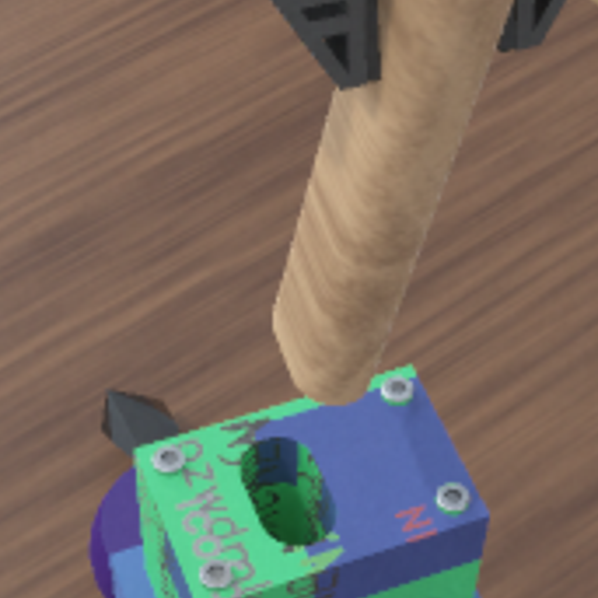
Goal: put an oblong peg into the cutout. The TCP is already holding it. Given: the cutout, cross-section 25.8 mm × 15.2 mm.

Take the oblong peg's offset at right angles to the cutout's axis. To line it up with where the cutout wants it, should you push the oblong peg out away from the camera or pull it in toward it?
Pull in
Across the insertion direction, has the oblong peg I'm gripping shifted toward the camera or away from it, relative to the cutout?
It has shifted away from the camera.
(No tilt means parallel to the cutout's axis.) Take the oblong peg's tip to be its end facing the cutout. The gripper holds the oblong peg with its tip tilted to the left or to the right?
The tip is tilted to the left.
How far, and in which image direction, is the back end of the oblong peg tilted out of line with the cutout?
9° to the right
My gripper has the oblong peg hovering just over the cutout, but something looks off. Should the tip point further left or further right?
Further right.
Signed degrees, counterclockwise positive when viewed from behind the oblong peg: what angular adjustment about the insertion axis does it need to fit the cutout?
+3
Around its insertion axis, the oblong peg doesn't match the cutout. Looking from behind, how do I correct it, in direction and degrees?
Counter-clockwise by 3°
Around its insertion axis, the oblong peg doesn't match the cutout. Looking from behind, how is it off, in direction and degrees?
Clockwise by 3°
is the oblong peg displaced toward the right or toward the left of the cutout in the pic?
toward the right
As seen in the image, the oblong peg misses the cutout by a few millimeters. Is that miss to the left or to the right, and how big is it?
To the right, 5.0 mm
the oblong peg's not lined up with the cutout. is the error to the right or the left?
to the right
